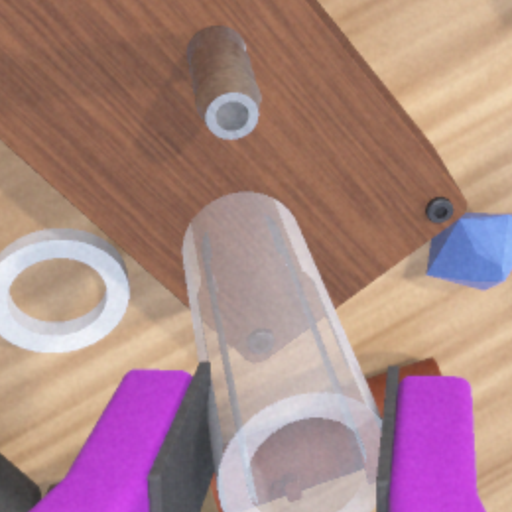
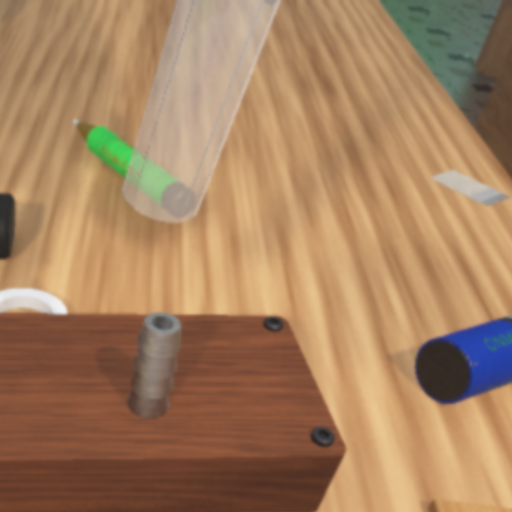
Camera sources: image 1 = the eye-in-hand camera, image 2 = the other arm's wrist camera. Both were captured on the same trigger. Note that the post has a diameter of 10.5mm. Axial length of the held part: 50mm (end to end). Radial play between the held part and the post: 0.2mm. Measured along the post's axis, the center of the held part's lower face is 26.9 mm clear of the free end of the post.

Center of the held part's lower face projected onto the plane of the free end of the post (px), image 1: (221, 150)
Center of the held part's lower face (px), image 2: (160, 199)
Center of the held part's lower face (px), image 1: (242, 246)
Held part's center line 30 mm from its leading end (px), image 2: (212, 46)
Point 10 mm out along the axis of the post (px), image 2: (169, 285)
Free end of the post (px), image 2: (162, 322)
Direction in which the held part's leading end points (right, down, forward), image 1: [-0.28, -0.25, 0.93]
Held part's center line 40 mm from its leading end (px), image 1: (289, 410)
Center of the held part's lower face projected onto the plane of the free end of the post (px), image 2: (143, 309)
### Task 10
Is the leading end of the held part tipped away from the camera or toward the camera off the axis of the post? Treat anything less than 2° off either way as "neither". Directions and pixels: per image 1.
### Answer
Away
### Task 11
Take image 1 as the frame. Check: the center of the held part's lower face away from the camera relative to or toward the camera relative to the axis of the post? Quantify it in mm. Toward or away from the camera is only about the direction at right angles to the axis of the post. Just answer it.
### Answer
Away, 5.6 mm
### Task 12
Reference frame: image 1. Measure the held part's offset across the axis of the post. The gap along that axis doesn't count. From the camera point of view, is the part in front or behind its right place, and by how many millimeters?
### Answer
Behind, 5.6 mm
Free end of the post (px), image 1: (232, 116)
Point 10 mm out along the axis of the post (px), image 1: (239, 146)
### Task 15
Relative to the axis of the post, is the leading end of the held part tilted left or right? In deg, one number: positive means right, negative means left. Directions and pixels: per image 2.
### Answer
-9
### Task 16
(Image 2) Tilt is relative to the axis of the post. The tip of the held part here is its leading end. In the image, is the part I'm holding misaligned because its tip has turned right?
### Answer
No
